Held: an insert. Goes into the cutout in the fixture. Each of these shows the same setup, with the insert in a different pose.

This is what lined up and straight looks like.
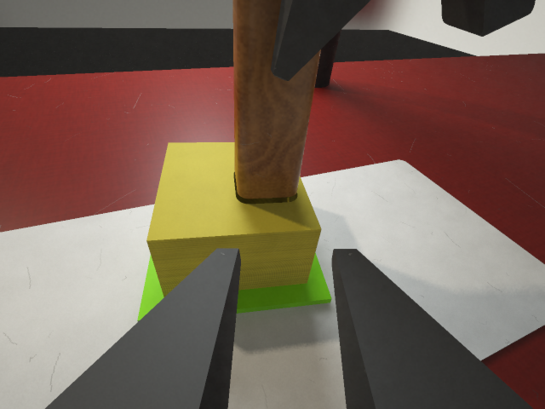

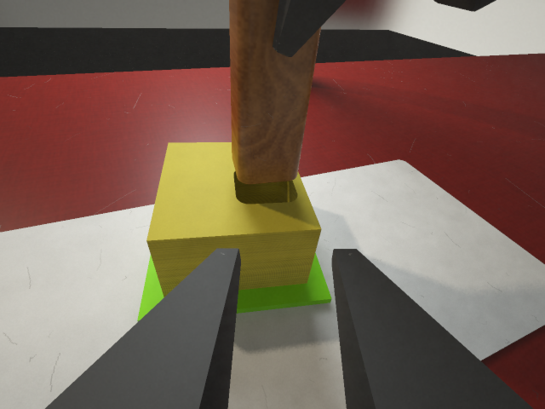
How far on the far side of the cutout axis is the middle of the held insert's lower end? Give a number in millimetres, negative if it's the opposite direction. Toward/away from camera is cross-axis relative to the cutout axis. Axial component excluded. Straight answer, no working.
4.4
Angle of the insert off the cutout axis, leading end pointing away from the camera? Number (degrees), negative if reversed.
0
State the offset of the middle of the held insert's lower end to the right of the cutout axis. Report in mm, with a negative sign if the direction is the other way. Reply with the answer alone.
-1.6

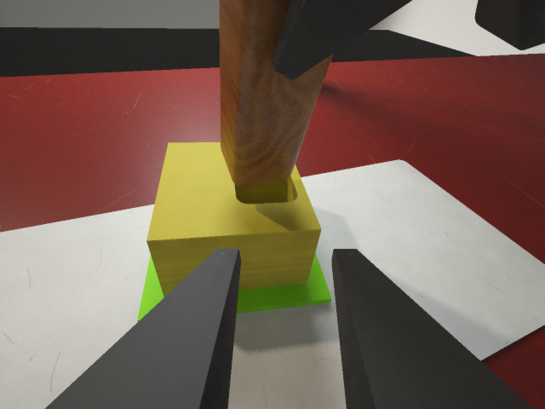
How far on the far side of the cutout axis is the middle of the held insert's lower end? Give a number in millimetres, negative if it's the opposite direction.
-0.9
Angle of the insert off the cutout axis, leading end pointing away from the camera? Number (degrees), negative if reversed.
19
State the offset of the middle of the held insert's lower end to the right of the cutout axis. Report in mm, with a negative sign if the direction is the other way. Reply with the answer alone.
-6.6

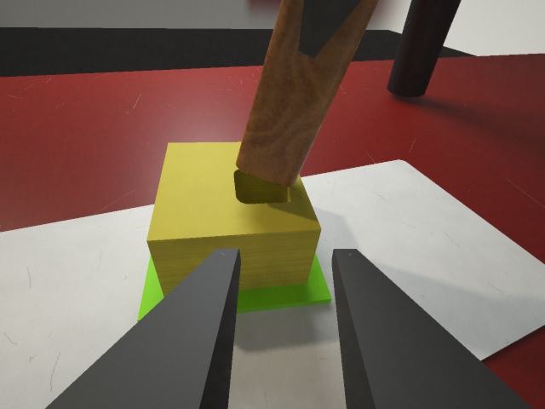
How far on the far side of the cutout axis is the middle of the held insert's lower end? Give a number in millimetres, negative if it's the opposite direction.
2.1
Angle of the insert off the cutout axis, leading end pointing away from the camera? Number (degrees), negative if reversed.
-2
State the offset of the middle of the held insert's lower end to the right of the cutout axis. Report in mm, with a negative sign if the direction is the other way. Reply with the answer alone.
1.4

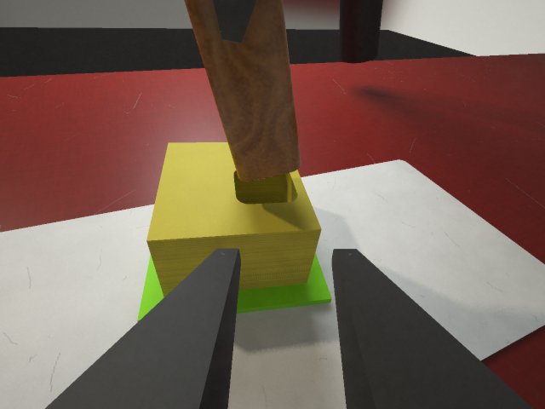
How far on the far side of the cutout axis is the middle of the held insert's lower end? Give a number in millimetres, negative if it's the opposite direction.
-0.7
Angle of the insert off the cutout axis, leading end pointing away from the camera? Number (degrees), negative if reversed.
3
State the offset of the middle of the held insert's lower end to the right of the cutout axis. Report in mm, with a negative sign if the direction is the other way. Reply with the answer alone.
0.5

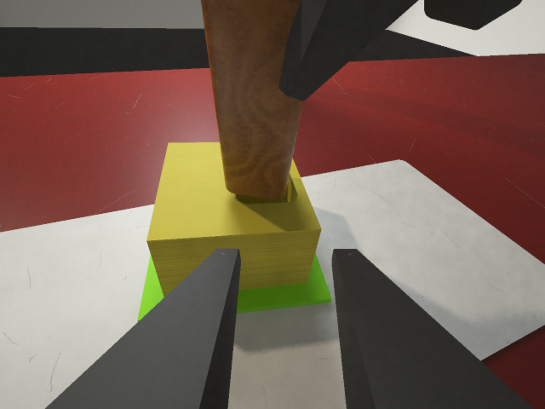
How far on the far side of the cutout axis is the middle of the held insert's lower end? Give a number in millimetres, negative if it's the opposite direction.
-0.7
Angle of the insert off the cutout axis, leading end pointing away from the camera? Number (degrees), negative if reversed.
18
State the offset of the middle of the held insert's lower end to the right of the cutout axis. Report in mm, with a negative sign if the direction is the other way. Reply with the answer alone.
-4.3

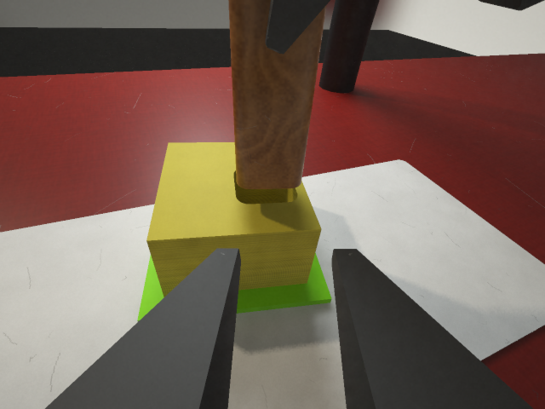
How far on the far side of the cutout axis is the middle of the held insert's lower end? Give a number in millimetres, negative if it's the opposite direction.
-6.7
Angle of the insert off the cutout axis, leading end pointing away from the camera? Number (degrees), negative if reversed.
1
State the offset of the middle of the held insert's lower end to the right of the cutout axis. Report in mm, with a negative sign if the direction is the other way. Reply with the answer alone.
1.4

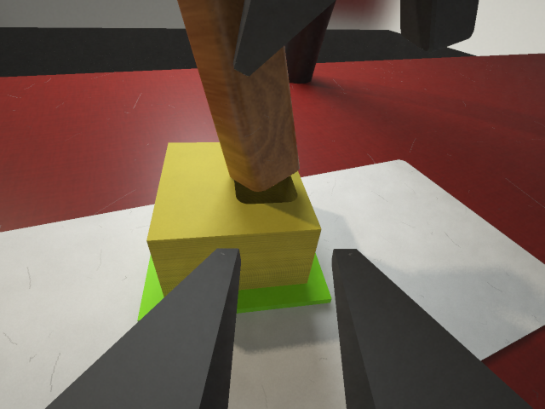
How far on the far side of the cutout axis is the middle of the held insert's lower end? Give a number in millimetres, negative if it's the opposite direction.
5.6
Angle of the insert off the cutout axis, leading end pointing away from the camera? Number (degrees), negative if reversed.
-4
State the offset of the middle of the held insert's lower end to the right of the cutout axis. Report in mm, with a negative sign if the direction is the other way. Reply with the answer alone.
-0.8
